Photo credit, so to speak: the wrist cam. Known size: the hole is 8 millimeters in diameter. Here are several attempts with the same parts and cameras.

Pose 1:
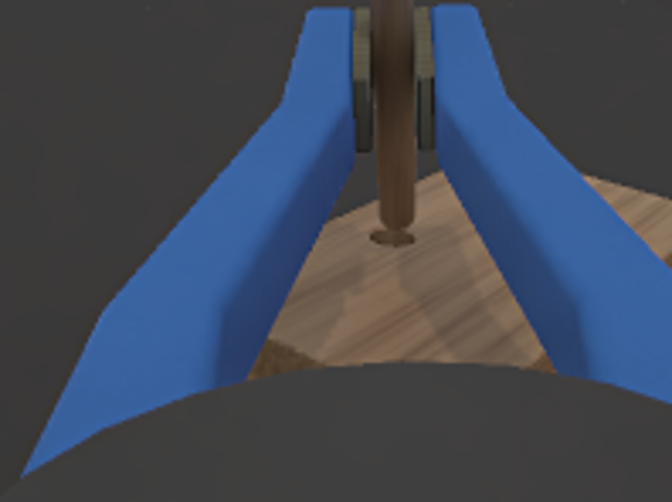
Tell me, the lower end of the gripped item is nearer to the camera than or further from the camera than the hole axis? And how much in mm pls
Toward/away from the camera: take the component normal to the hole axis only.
nearer, 5.6 mm
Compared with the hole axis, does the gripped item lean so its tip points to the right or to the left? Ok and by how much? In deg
right, 3°
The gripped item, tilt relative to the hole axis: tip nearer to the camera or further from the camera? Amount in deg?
further, 33°
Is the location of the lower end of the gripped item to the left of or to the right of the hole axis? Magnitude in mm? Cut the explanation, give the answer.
right, 0.5 mm

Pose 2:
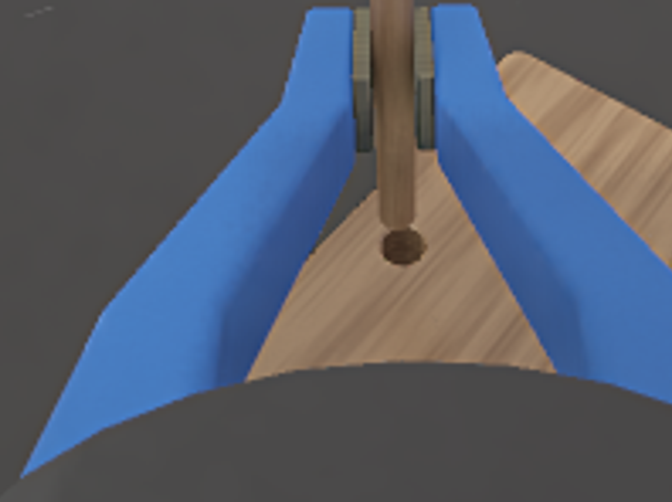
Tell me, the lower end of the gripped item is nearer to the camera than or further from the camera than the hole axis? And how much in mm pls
nearer, 5.0 mm
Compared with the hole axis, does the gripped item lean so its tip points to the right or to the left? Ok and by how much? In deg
left, 2°
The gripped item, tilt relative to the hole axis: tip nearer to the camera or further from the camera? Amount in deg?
0°
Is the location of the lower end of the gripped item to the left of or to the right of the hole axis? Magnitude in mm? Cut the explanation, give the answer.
left, 0.5 mm

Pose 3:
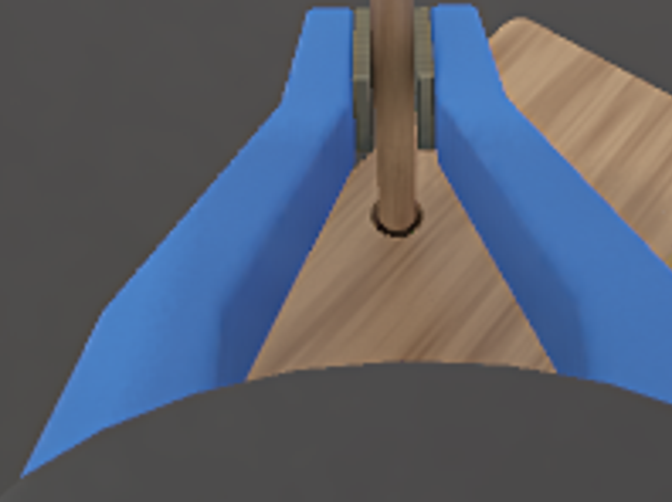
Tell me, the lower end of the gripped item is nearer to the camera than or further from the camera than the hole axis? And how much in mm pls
0.0 mm
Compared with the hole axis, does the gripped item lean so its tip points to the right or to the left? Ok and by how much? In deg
0°
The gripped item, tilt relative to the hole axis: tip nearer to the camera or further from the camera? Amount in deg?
0°
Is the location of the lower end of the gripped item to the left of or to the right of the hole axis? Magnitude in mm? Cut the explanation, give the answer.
0.0 mm

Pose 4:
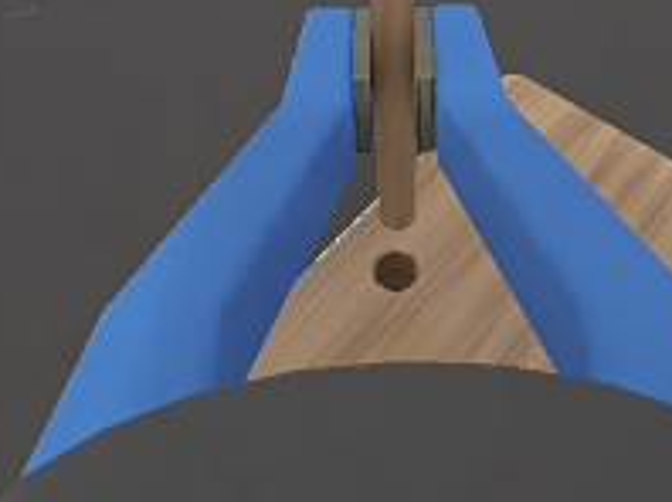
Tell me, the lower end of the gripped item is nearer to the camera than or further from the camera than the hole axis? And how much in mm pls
nearer, 0.5 mm
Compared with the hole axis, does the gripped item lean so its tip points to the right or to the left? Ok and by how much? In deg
0°
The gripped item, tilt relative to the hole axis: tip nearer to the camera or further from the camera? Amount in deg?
0°
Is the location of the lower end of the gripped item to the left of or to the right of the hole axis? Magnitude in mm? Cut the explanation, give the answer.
right, 0.5 mm
